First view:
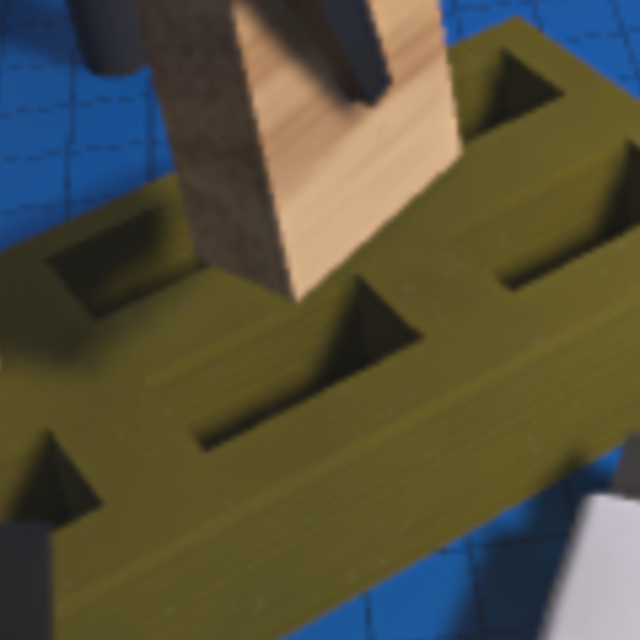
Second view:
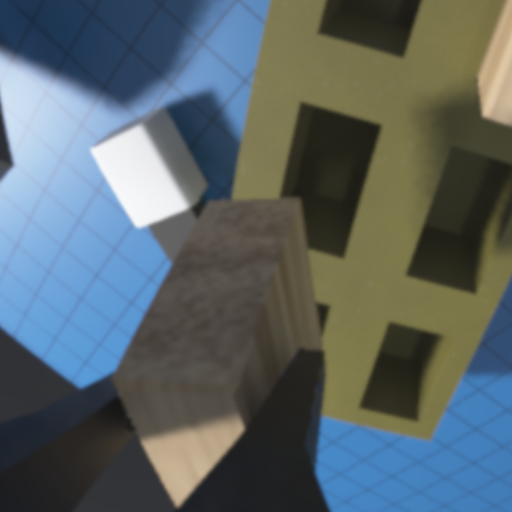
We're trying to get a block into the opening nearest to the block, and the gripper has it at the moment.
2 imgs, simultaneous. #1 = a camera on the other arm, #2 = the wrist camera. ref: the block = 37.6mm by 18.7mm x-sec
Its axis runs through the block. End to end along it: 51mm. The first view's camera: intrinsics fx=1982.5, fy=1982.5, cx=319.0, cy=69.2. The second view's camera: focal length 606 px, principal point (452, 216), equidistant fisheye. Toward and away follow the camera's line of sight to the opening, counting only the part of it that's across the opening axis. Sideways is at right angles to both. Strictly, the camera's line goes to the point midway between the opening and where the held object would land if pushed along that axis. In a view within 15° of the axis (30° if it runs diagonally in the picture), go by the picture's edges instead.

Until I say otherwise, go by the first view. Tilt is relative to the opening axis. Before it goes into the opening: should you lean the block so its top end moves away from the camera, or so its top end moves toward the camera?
toward
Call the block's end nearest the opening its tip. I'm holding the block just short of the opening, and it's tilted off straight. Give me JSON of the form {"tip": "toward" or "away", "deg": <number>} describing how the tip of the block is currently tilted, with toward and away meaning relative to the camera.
{"tip": "toward", "deg": 2}
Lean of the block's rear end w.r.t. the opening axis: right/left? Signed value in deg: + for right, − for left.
-2
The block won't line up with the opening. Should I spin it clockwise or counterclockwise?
Spin it 18° clockwise.
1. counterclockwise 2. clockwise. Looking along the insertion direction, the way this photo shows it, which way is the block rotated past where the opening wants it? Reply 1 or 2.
1
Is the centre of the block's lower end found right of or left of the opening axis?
Right
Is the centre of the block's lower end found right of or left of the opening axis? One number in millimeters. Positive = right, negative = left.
10.4
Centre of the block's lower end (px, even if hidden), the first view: (332, 210)
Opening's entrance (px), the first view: (284, 358)
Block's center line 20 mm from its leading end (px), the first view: (310, 97)
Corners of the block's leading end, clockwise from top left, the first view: (207, 262), (364, 129), (452, 160), (296, 300)
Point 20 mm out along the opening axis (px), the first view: (267, 257)
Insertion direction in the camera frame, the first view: [0.11, 0.82, 0.57]
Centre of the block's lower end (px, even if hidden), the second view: (269, 276)
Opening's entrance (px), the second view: (322, 185)
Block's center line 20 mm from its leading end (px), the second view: (248, 339)
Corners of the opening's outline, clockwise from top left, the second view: (300, 101), (383, 125), (344, 259), (271, 238)
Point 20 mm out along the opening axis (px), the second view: (305, 229)
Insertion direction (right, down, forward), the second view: [0.00, -0.51, 0.86]
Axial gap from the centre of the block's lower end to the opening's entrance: 27.0 mm
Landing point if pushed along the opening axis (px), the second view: (296, 211)
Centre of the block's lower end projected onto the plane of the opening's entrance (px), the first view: (351, 349)
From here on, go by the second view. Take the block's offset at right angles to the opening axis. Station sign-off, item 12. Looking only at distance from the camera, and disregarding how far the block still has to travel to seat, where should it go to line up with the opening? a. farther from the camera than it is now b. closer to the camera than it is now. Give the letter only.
b
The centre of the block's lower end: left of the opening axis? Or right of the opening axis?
Left
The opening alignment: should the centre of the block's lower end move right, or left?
Right
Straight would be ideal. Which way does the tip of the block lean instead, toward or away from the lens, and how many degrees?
Away from the lens, 2°
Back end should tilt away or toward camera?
away
